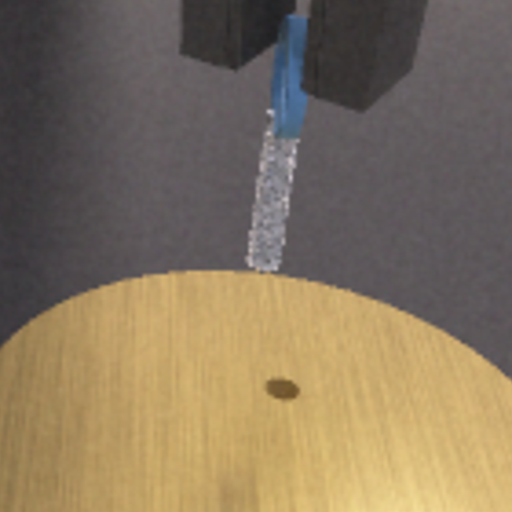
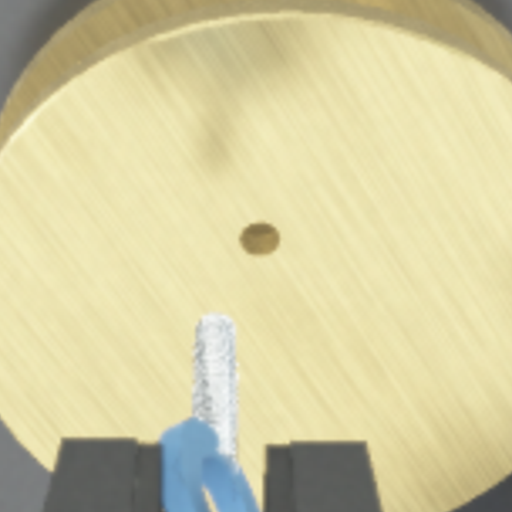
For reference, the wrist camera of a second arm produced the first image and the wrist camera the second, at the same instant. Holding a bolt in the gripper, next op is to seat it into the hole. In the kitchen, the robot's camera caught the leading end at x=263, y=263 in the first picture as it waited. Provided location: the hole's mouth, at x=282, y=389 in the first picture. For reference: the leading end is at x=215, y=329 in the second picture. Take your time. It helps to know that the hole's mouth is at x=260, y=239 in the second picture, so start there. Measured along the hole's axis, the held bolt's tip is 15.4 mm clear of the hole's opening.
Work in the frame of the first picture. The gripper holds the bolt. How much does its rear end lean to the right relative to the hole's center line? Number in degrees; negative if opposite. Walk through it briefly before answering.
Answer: Leading end at x=263, y=263
30 mm back along its center line: x=296, y=28
If it were straight, that would be at x=290, y=32
The difference has a component of 5.2 px to the right
At about 8.9 px/mm, that's 5.2 / 8.9 = 0.6 mm
Its rear end leans asin(0.6 / 30) = 1° that way, so its leading end points to the left
=> 1

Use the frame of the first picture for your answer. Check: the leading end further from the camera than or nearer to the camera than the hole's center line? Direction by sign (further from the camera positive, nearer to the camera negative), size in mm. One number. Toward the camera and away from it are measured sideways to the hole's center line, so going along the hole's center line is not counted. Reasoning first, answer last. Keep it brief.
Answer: The first picture: leading end at x=263, y=263, hole at x=282, y=389
The second picture: leading end at x=215, y=329, hole at x=260, y=239
Let g be the gap along the axis, d the offset away from the first picture's camera, and s the offset to the right in the first picture
s ≈ -4.1 mm
In the first picture it looks 13.6 mm out along the axis: 0.81 g + 0.58 d + 0.01 s = 13.6
In the second picture it looks 8.2 mm out along the axis: 0.56 g - 0.78 d - 0.27 s = 8.2
Solving: g = 15.4 mm, d = 2.0 mm
=> 2.0

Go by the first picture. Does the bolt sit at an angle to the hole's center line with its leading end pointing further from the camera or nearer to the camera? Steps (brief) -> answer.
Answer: If it were straight, the bolt would be seen about 59° from end-on
It's seen about 62° from end-on
Its rear end leans 62 - 59 = 3° further from the camera, so its leading end points nearer to the camera
=> nearer
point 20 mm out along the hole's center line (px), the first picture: x=300, y=243
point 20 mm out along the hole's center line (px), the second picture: x=264, y=364
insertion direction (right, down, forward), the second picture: [0.01, -0.46, 0.89]
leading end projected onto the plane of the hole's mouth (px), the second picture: x=216, y=236
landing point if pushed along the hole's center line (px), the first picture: x=250, y=373

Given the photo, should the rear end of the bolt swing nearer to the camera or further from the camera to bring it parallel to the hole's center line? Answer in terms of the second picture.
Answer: further

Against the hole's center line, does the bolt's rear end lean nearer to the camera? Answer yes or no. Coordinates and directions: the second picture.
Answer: yes
